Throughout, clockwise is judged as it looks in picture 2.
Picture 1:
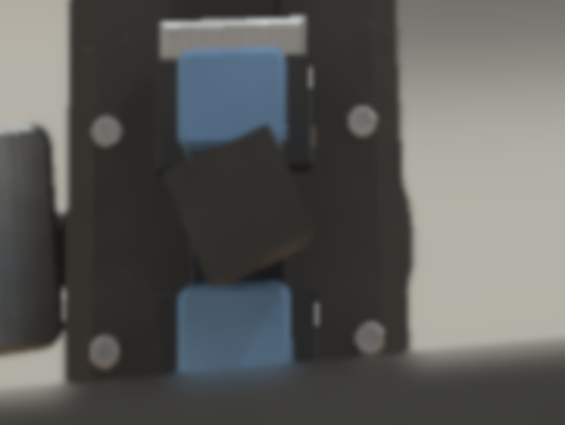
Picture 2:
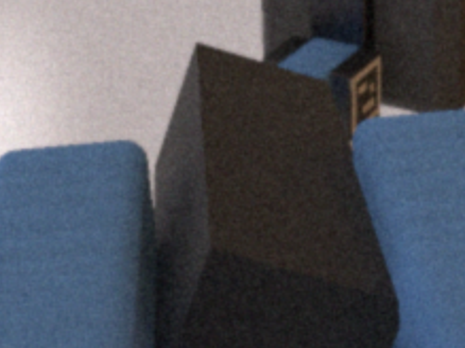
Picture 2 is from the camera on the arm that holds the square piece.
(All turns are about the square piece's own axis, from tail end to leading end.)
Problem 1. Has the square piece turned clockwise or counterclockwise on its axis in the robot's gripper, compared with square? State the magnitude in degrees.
clockwise, 23 degrees
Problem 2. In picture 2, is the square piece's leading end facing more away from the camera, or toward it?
away
